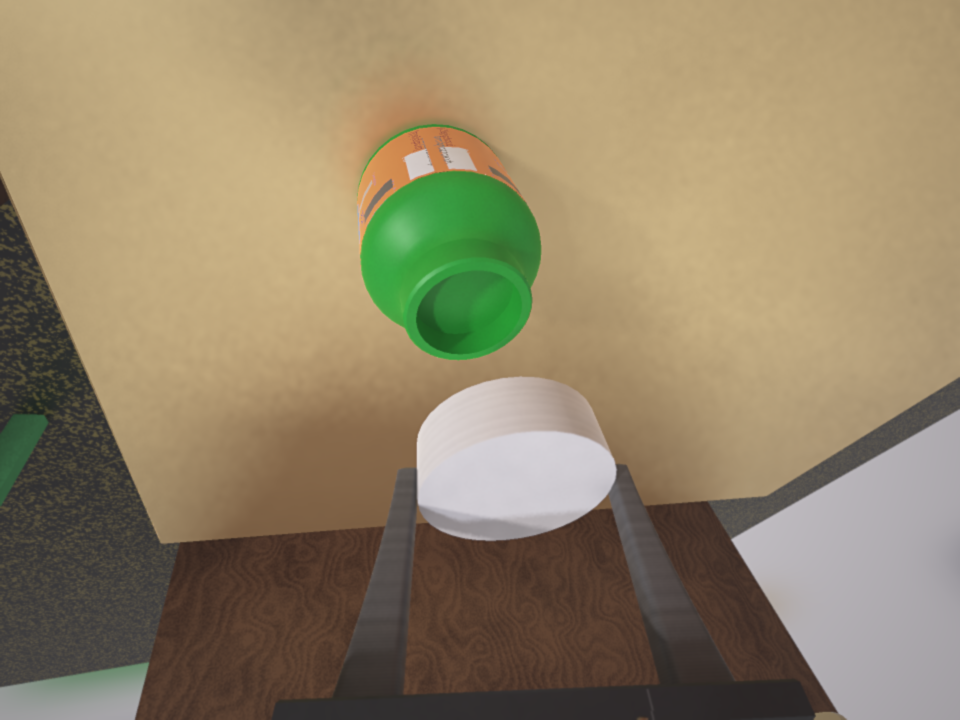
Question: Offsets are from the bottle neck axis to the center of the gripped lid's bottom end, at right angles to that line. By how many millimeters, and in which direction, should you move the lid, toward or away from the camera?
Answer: 7.1 mm toward the camera
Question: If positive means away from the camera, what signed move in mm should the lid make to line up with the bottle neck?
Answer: -7.1 mm
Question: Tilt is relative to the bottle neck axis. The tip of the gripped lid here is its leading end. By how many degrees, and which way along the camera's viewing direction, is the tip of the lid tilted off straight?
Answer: 6.3° away from the camera
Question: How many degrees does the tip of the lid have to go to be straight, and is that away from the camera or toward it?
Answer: 6.3°, toward the camera
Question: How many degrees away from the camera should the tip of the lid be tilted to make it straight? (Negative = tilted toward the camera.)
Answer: -6.3°
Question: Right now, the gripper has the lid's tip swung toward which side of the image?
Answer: Right
